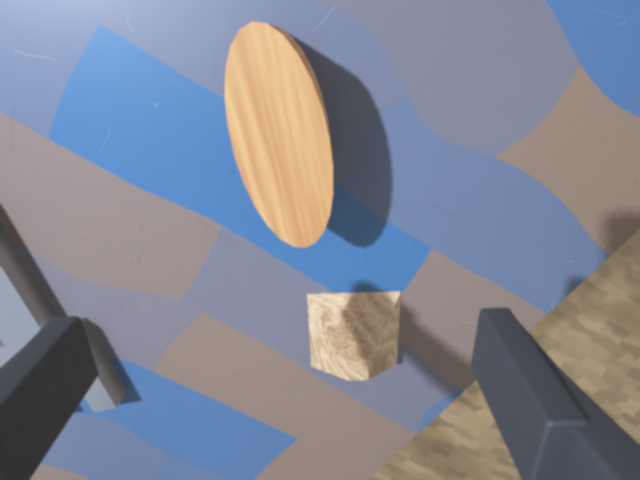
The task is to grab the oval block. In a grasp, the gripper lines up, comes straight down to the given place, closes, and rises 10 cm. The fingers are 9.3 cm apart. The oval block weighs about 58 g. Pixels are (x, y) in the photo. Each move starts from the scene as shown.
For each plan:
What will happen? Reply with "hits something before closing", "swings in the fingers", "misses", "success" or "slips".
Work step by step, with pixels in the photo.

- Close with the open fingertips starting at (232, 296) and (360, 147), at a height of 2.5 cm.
Way in: clear.
The fingers overlap it by 1.7 cm from their tips.
They meet a corner or a slope.
That's too steep for friction to hold.
Answer: slips

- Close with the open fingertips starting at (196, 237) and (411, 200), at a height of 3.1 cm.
Way in: clear.
The fingers overlap it by 1.1 cm from their tips.
Width at the pads: 2.7 cm
Once gripped, the pads press on it about 20° from head-on.
Weight: about 58 g
Center of mass: (285, 135), 3.4 cm horizontally from the middle of where it's gripped
The pads can hold that.
Answer: success

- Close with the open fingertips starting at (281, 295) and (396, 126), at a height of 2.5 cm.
Way in: clear.
The fingers overlap it by 1.7 cm from their tips.
They meet a corner or a slope.
That's too steep for friction to hold.
Answer: slips
